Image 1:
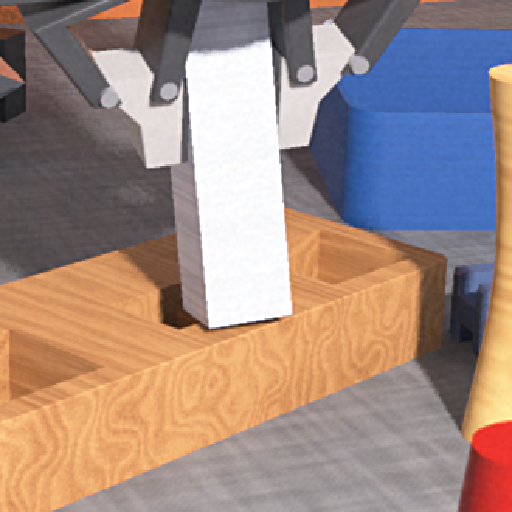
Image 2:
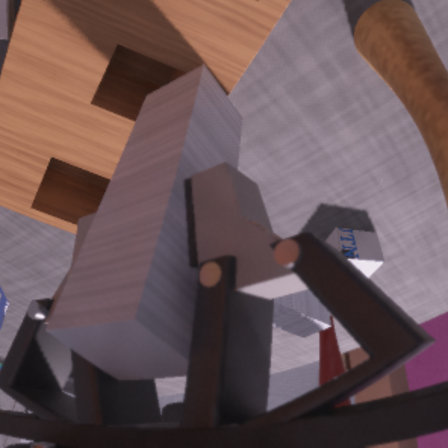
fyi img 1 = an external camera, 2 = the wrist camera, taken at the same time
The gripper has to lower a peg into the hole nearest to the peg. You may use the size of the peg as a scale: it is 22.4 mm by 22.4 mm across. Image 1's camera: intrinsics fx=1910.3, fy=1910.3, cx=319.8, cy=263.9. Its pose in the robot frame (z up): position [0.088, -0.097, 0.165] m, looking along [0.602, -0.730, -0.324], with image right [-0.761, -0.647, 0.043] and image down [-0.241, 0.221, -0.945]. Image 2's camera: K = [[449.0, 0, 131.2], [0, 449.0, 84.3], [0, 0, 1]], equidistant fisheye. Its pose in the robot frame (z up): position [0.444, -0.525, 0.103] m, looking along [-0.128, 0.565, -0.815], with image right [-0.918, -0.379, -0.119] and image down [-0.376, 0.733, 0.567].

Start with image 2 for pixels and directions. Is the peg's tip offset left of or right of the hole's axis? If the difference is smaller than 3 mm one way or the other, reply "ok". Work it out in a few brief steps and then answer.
Tip at (194, 106), hole at (139, 90)
Gap along the axis ≈ 2.4 mm
Pushed straight in, it lands at (194, 102)
Its miss has a component of 55.6 px right
Scale that way ≈ 3.1 px/mm
Offset = 55.6 / 3.1 = 17.9 mm
=> right
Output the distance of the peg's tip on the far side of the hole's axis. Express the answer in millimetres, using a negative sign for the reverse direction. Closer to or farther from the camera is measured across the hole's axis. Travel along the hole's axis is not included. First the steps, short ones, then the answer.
Image 2: tip at (194, 106), hole at (139, 90)
Image 1: tip at (236, 311), hole at (178, 306)
Let g be the gap along the axis, d the offset away from image 2's camera, and s the offset to the right in image 2
s ≈ 17.9 mm
In image 2 it looks 2.0 mm out along the axis: 0.59 g + 0.81 d - 0.09 s = 2.0
In image 1 it looks -1.1 mm out along the axis: 0.94 g - 0.32 d - 0.14 s = -1.1
Solving: g = 2.4 mm, d = 2.7 mm
=> 2.7
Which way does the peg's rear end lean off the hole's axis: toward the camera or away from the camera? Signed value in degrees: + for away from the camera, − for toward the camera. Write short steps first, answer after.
If it were straight, the peg would be seen about 37° from end-on
It's seen about 35° from end-on
Its rear end leans 37 - 35 = 2° toward the camera, so its tip points away from the camera
=> -2
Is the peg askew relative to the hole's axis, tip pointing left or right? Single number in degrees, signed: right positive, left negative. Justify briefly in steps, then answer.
Tip at (194, 106)
50 mm back along its center line: (163, 224)
If it were straight, that would be at (191, 234)
The difference has a component of 29.1 px left
At about 4.24 px/mm, that's 29.1 / 4.24 = 6.9 mm
Its rear end leans asin(6.9 / 50) = 8° that way, so its tip points right
=> 8
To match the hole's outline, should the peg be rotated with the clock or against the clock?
against
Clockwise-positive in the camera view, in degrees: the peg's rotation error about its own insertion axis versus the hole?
28°
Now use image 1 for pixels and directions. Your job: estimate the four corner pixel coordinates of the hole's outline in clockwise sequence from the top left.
(110, 305), (177, 283), (245, 306), (179, 330)
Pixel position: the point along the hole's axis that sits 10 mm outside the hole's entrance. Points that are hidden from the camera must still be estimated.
(179, 270)
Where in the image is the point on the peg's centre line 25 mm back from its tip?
(228, 218)
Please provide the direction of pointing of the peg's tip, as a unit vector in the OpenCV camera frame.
[0.07, 0.97, 0.24]
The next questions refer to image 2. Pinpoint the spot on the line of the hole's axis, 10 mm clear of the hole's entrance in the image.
(136, 109)
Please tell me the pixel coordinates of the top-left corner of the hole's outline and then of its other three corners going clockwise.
(117, 43), (193, 75), (159, 131), (90, 103)
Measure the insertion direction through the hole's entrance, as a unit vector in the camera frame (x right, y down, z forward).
[0.12, -0.57, 0.82]
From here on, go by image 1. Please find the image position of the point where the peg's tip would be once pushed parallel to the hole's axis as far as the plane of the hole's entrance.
(236, 319)
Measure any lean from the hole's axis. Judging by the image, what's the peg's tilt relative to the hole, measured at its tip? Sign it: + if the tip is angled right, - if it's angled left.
6°
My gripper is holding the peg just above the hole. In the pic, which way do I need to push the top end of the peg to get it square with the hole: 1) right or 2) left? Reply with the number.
1
